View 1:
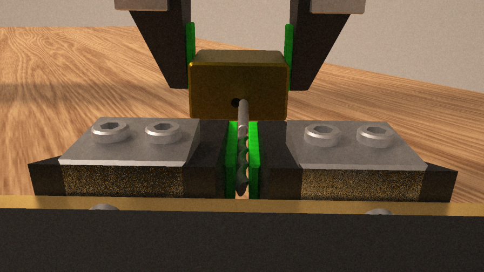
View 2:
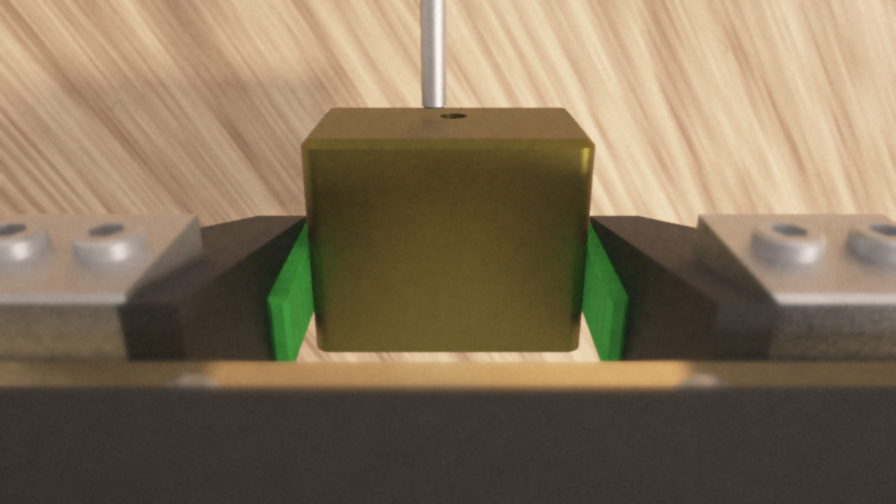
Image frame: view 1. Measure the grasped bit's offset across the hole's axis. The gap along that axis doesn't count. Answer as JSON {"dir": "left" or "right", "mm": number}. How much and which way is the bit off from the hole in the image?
{"dir": "right", "mm": 3}
